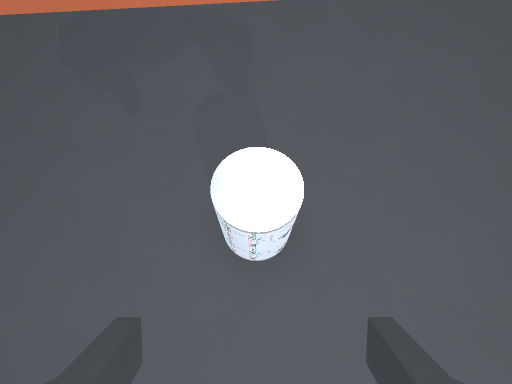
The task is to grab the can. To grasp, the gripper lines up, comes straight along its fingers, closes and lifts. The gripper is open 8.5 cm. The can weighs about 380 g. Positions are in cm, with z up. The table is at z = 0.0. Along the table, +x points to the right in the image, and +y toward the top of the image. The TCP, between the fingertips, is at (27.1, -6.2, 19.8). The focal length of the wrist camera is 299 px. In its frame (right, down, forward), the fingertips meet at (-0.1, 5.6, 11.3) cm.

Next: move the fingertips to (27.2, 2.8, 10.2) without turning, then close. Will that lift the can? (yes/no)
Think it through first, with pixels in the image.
Open fingertips: (201, 208) and (309, 208)
Their height above the table: 10.2 cm
Way in: clear.
The fingers overlap it by 1.5 cm from their tips.
Width at the pads: 7.1 cm
Once gripped, the pads press on it about 15° from head-on.
Weight: about 380 g
Center of mass: (256, 211)
The pads can hold that.
Answer: yes
